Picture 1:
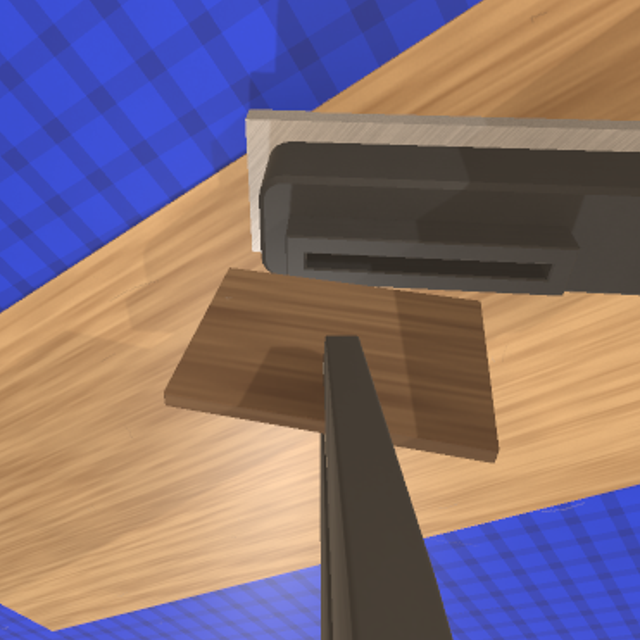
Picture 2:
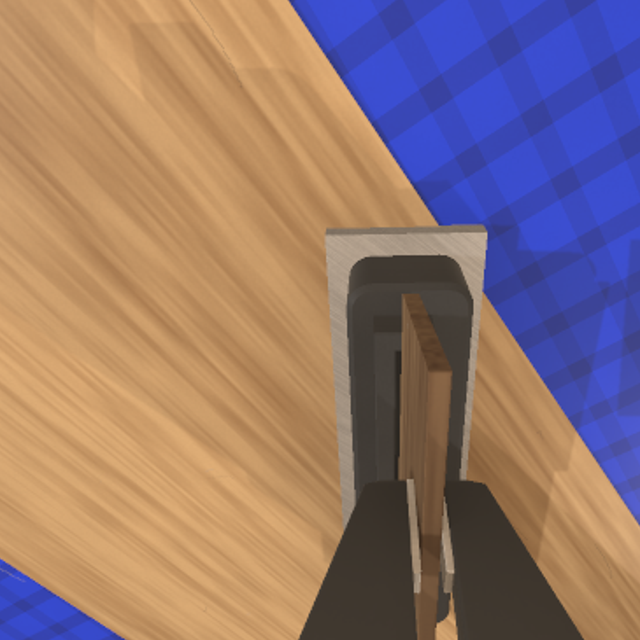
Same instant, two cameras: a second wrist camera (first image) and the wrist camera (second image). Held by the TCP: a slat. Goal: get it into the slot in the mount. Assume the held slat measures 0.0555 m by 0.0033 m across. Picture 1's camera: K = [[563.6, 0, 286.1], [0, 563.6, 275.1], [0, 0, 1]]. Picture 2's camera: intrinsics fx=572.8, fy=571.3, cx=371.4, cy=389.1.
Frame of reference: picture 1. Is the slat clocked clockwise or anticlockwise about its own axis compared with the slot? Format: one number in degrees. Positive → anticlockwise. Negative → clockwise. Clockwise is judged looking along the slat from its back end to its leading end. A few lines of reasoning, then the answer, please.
Across its leading end, its midline runs from (229, 273) to (478, 306)
Matched to the slot, that would run from (229, 274) to (479, 304)
So it's rolled about 1° clockwise
Final answer: -1

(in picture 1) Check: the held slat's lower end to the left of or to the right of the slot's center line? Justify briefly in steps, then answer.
Leading end at (350, 289), slot at (425, 267)
Gap along the axis ≈ 10.2 mm
Pushed straight in, it lands at (350, 262)
Its miss has a component of 75.1 px to the left
Scale that way ≈ 4.32 px/mm
Offset = 75.1 / 4.32 = 17.4 mm
Final answer: Left

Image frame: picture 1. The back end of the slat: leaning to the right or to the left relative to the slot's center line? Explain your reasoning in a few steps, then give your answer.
Leading end at (350, 289)
30 mm back along its center line: (331, 385)
If it were straight, that would be at (349, 391)
The difference has a component of 17.2 px to the left
At about 5.56 px/mm, that's 17.2 / 5.56 = 3.1 mm
Its back end leans asin(3.1 / 30) = 6° that way, so its leading end points to the right
Final answer: Left

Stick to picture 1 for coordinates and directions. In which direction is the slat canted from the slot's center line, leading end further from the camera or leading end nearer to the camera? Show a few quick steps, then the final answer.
Leading end at (350, 289)
30 mm back along its center line: (331, 385)
If it were straight, that would be at (349, 391)
The difference has a component of 7.0 px nearer to the camera
At about 3.86 px/mm, that's 7.0 / 3.86 = 1.8 mm
Its back end leans asin(1.8 / 30) = 3° that way, so its leading end points further from the camera
Final answer: Further

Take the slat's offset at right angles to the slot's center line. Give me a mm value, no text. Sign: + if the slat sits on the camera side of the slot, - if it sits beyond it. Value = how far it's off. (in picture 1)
3.2

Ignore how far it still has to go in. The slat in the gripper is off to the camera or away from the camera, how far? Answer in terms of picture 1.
To the camera, 3.2 mm.
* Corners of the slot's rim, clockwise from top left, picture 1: (305, 253), (552, 265), (547, 280), (305, 268)
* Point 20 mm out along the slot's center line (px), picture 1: (436, 323)
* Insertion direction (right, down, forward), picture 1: [0.09, -0.60, 0.80]
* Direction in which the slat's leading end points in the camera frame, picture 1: [0.20, -0.55, 0.81]
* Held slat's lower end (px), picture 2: (407, 415)
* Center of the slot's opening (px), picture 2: (403, 450)
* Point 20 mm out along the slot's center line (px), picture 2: (407, 504)
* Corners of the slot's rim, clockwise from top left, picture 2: (395, 351), (413, 351), (410, 530), (394, 530)
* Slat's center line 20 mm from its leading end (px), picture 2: (417, 463)
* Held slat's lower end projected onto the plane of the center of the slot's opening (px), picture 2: (405, 390)

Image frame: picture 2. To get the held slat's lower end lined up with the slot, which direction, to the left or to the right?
Left
